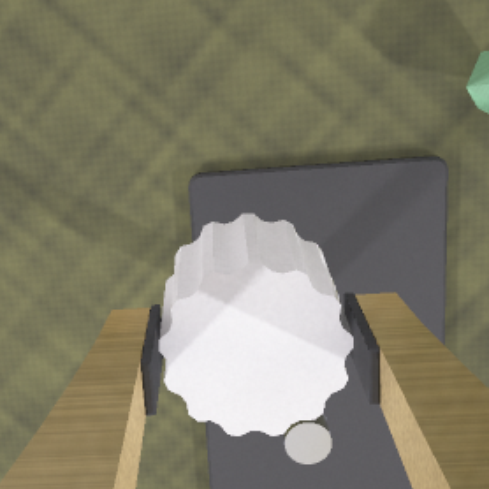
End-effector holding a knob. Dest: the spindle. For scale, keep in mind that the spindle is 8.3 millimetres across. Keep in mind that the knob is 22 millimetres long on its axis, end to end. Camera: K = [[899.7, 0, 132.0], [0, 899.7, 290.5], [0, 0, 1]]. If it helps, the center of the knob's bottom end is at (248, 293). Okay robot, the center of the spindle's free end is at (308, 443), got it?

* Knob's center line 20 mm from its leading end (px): (254, 346)
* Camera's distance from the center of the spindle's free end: 16.5 cm
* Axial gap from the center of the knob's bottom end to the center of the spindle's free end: 6 mm
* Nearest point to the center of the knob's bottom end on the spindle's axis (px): (312, 461)
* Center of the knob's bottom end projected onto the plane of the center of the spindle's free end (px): (246, 280)
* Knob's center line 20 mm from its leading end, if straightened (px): (254, 339)
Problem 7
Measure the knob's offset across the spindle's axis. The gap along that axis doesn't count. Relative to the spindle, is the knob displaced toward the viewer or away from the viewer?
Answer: Toward the viewer
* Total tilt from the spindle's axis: 3°
